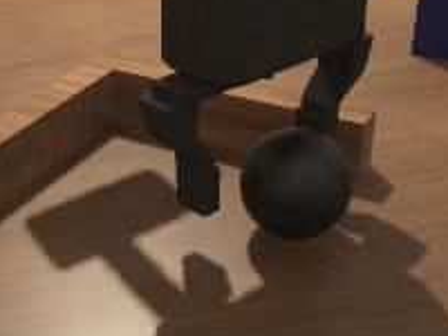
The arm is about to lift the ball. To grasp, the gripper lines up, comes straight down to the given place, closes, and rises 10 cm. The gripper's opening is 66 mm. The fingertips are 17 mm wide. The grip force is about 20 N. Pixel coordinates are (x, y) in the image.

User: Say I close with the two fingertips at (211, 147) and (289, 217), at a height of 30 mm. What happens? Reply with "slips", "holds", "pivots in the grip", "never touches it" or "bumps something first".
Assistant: slips
